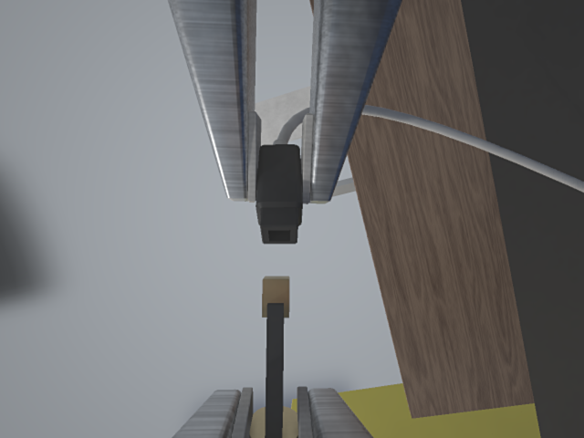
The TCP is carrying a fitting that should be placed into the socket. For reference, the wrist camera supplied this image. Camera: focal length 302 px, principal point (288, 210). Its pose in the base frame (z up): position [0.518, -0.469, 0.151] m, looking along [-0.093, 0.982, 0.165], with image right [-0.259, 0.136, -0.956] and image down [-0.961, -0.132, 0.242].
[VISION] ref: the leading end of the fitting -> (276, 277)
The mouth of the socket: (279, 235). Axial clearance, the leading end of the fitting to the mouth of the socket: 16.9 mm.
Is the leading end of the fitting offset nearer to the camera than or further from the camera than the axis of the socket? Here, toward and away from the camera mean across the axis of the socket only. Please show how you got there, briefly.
Tip at (276, 277), socket at (279, 235)
Gap along the axis ≈ 16.9 mm
Pushed straight in, it lands at (277, 213)
Its miss has a component of 21.9 px nearer to the camera
Scale that way ≈ 2.01 px/mm
Offset = 21.9 / 2.01 = 10.9 mm
Answer: nearer
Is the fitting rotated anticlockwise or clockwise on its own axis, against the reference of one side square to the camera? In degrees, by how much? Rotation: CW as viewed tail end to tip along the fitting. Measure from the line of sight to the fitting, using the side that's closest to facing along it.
2° anticlockwise
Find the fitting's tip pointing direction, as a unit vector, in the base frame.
[0.94, 0.24, -0.23]
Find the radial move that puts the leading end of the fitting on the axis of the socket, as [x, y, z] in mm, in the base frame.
[-6.9, 8.0, 2.7]
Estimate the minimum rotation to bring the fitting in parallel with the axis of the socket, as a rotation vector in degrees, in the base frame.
[8, -5, 27]
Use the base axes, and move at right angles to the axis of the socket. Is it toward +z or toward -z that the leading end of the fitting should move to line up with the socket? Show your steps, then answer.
Move to the right ≈ 0.6 mm, along [-0.27, 0.17, -0.95]
Move further from the camera ≈ 10.9 mm, along [-0.62, 0.72, 0.31]
z: 0.6 × -0.95 + 10.9 × 0.31 = 2.8 mm
Answer: +z
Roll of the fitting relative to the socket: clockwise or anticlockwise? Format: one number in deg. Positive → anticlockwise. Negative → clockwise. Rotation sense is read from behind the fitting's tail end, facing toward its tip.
0
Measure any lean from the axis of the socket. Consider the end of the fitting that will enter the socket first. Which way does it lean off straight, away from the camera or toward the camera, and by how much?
Toward the camera, 29°
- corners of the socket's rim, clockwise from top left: (268, 230), (290, 230), (290, 241), (269, 241)
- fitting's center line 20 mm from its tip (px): (275, 373)
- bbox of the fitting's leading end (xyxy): [262, 275, 289, 279]
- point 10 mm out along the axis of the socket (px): (279, 269)
